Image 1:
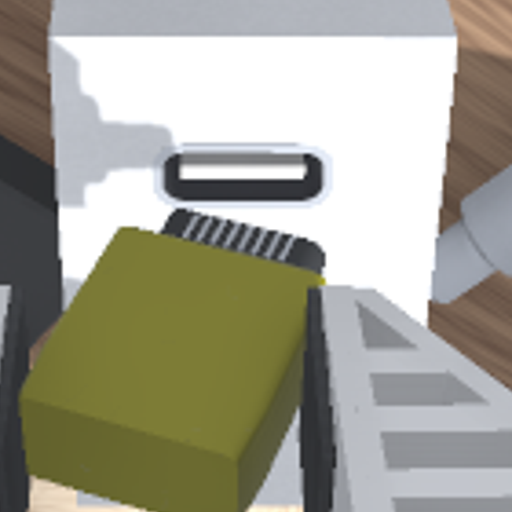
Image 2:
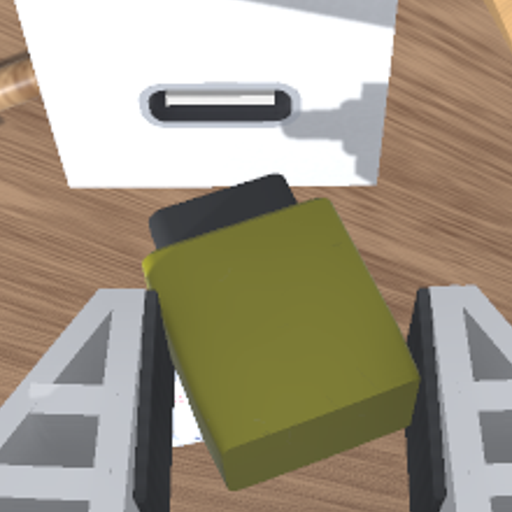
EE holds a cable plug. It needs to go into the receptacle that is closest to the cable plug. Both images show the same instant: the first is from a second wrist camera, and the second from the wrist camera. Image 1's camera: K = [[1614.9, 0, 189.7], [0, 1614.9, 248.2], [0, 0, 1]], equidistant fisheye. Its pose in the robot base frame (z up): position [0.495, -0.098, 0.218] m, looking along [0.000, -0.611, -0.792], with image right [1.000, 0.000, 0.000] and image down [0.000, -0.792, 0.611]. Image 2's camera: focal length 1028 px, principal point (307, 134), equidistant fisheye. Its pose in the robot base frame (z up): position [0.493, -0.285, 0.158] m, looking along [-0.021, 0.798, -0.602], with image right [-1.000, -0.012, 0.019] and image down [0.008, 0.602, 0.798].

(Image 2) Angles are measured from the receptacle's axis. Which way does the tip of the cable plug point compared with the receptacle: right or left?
Left

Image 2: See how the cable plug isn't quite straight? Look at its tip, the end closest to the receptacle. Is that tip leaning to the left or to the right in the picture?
Left

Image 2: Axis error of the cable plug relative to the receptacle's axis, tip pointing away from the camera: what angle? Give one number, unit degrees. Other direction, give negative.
6

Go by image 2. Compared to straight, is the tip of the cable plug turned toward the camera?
No
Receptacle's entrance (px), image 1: (243, 176)
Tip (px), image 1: (246, 243)
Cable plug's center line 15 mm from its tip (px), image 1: (189, 348)
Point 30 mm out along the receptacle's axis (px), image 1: (252, 374)
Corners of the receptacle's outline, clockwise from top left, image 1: (162, 152), (325, 152), (322, 200), (162, 200)
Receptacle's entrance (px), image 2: (220, 105)
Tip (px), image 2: (217, 204)
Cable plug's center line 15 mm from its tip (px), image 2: (266, 314)
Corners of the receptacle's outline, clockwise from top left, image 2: (146, 90), (291, 88), (291, 121), (151, 122)
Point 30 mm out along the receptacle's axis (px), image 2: (211, 343)
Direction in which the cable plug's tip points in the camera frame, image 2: [-0.38, -0.69, 0.61]
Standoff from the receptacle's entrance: 12.7 mm
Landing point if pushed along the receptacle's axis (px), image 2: (221, 112)
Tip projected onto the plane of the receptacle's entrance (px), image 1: (243, 166)
